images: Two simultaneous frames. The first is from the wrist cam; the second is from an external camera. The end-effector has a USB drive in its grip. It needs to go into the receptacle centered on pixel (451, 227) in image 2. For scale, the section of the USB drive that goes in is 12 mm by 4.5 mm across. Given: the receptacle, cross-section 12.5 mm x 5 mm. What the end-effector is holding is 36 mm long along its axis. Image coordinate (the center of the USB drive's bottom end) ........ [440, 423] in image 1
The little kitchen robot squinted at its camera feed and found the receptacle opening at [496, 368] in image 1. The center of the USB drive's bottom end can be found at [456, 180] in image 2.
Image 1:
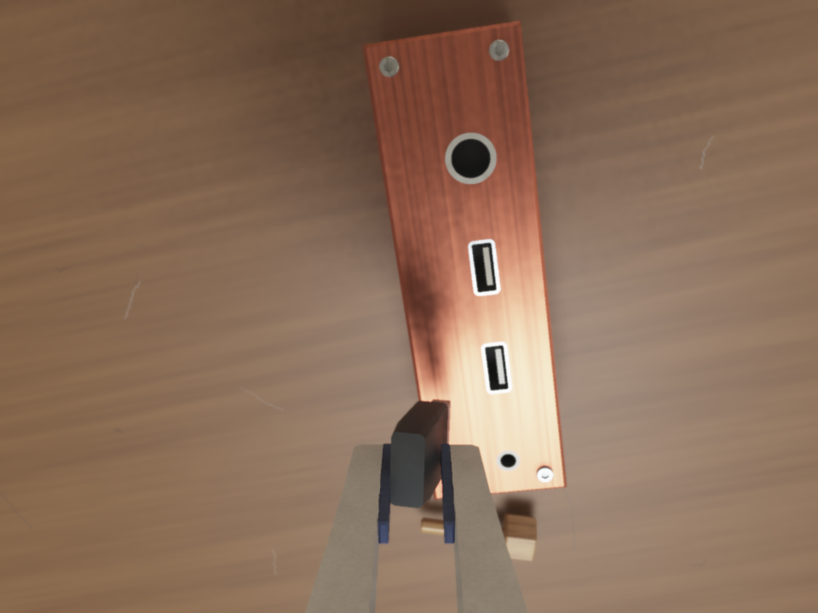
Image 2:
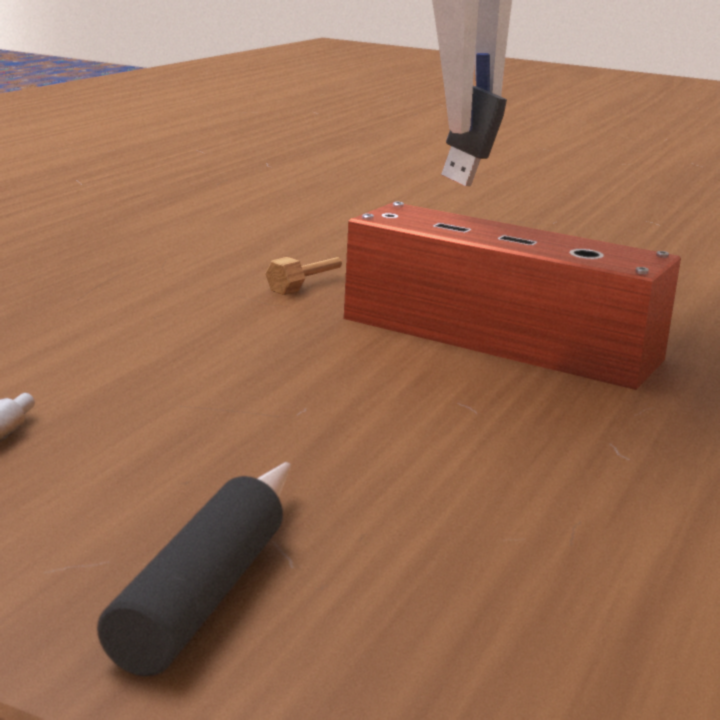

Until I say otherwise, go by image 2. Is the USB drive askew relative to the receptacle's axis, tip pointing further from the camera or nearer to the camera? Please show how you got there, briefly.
If it were straight, the USB drive would be seen about 77° from end-on
It's seen about 79° from end-on
Its back end leans 79 - 77 = 2° further from the camera, so its tip points nearer to the camera
Answer: Nearer
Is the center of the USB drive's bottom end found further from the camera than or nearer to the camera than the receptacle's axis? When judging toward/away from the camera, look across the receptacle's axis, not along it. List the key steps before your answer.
Image 2: tip at [456, 180], receptacle at [451, 227]
Image 1: tip at [440, 423], receptacle at [496, 368]
Let g be the gap along the axis, d the offset away from image 2's camera, and s the offset to the right in image 2
s ≈ 0.1 mm
In image 2 it looks 18.2 mm out along the axis: 0.97 g + 0.26 d = 18.2
In image 1 it looks -14.5 mm across the axis (right is positive): -0.9 d - 0.44 s = -14.5
Solving: g = 14.5 mm, d = 16.1 mm
Answer: Further
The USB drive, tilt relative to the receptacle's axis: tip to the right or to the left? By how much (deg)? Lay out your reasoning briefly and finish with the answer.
Tip at [456, 180]
30 mm back along its center line: [482, 106]
If it were straight, that would be at [462, 102]
The difference has a component of 20.3 px to the right
At about 2.65 px/mm, that's 20.3 / 2.65 = 7.7 mm
Its back end leans asin(7.7 / 30) = 15° that way, so its tip points to the left
Answer: 15° left
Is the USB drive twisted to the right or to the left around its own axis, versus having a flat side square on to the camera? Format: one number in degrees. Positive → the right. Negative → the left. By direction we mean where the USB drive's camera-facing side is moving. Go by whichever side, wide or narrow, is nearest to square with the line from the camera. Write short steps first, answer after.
Across its tip, its midline runs from [443, 174] to [468, 186]
Square to the camera, that would run from [441, 175] to [470, 185]
So it's rolled about 30° to the left
Answer: -30
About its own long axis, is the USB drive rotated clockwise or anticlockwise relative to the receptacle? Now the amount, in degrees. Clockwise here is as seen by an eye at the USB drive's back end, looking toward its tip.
8° clockwise
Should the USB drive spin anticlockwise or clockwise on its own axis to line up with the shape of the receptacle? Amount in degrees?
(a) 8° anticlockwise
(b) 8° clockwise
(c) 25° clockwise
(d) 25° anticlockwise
a
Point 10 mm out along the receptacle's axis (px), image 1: [498, 384]
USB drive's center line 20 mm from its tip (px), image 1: [423, 447]
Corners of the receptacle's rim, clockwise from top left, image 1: [484, 346], [503, 344], [509, 389], [489, 391]
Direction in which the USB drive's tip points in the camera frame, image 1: [0.22, -0.12, 0.97]
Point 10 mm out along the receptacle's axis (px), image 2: [454, 202]
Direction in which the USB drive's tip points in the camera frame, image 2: [-0.31, 0.89, 0.35]
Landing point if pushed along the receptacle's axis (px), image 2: [452, 217]
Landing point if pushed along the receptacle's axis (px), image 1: [442, 397]
